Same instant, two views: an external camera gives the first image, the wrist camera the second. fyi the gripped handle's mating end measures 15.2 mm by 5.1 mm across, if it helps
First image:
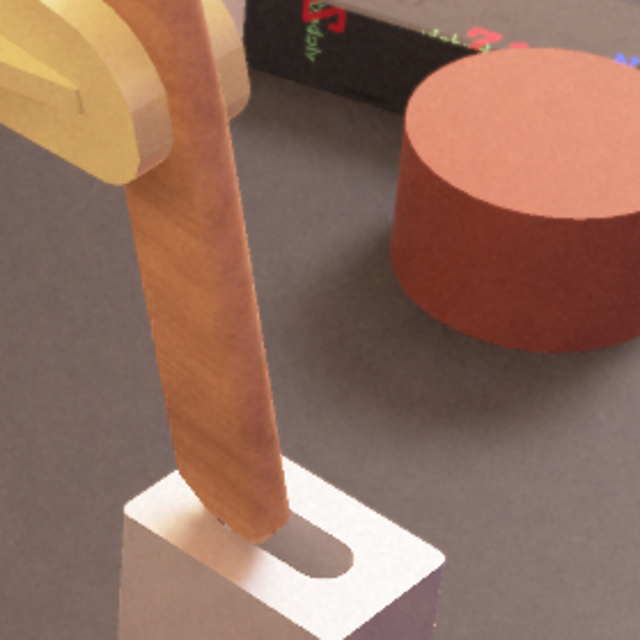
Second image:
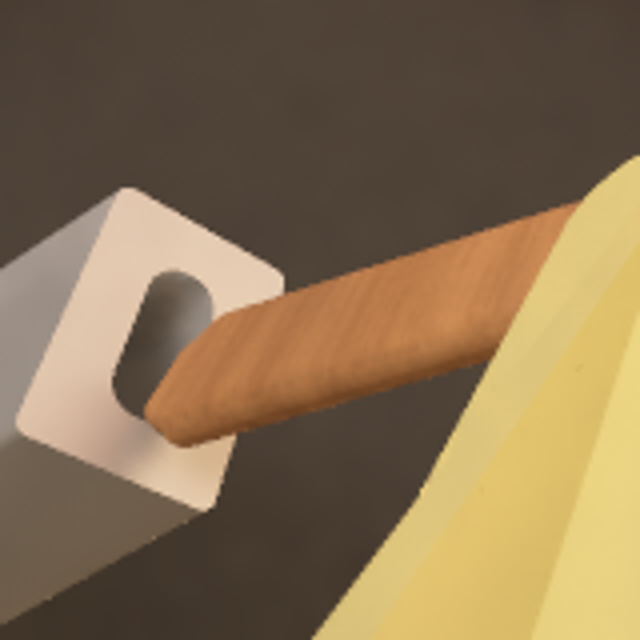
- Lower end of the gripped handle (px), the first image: (238, 517)
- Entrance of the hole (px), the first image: (283, 533)
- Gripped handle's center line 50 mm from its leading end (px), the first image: (173, 145)
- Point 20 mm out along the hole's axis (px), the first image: (297, 382)
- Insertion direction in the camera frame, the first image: [-0.02, 0.78, 0.62]
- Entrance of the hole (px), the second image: (165, 343)
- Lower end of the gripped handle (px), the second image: (175, 388)
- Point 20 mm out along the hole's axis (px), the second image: (311, 253)
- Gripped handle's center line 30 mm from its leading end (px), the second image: (442, 307)
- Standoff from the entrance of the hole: 0.6 mm
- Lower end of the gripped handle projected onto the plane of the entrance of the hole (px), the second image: (170, 391)
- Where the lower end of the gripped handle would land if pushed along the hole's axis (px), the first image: (237, 522)

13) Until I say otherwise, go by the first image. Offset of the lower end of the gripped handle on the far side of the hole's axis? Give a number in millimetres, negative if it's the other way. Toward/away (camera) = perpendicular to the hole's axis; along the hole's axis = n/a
1.1

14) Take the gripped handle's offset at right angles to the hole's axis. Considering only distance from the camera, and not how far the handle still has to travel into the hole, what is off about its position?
It is too far from the camera

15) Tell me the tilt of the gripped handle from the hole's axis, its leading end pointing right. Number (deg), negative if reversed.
10.3

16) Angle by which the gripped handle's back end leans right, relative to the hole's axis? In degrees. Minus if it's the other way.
-10.3

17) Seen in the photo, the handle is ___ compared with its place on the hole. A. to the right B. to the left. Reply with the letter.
B

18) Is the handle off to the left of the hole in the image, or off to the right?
It's off to the left.

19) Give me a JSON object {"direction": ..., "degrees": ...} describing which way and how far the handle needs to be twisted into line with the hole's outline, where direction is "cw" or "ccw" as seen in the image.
{"direction": "ccw", "degrees": 9.3}

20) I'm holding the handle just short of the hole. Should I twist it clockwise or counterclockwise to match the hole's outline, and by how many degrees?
Counterclockwise, 9.3 degrees.

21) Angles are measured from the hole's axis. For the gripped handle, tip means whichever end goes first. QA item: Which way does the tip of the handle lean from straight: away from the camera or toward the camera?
The tip leans 5.2° away from the camera.

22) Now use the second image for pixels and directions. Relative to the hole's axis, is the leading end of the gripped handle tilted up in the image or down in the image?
Up

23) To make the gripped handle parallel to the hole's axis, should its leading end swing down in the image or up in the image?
Down
